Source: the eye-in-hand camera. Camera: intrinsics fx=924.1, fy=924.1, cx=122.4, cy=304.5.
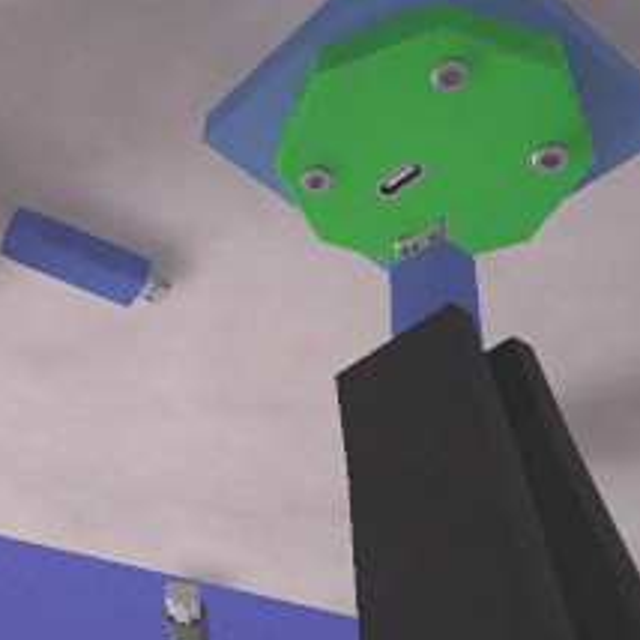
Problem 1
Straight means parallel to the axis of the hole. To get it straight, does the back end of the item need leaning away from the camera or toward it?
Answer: Toward the camera
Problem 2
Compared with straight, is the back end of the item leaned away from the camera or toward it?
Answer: Away from the camera
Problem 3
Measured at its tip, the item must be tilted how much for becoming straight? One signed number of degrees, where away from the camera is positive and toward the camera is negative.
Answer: +6°
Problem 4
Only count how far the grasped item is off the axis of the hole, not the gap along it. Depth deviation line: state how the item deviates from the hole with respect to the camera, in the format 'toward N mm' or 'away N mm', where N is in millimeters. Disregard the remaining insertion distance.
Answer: toward 3 mm
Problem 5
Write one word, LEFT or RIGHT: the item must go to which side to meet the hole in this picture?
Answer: LEFT
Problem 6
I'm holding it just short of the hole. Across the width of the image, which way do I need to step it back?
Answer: To the left.
